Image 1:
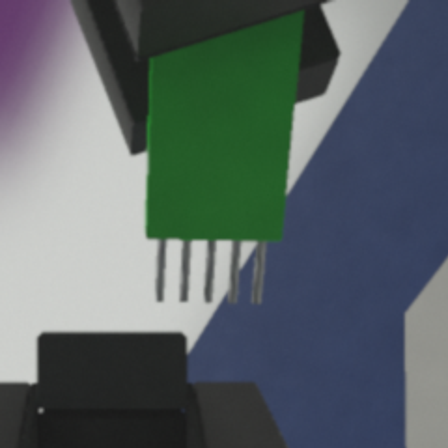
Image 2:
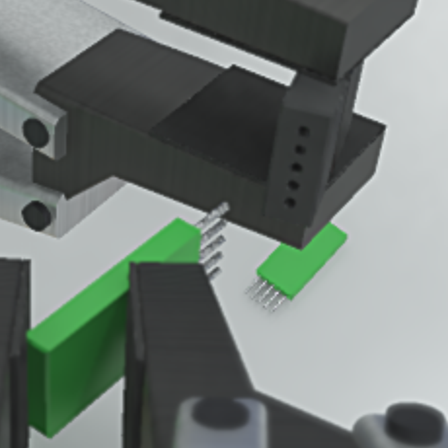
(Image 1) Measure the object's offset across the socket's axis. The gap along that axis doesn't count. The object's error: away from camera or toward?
Toward the camera.
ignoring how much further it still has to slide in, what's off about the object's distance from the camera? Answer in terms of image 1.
it's too close
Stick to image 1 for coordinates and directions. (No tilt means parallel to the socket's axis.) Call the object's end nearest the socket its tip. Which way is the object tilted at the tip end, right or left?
Left
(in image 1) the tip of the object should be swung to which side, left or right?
right
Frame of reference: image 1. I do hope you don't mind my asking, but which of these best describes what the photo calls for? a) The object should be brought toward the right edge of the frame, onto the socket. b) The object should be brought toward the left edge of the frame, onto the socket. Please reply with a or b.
b
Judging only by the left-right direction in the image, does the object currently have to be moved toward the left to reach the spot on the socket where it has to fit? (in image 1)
Yes
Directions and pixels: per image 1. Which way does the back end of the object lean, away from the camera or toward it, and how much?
Toward the camera, 19.9 degrees.
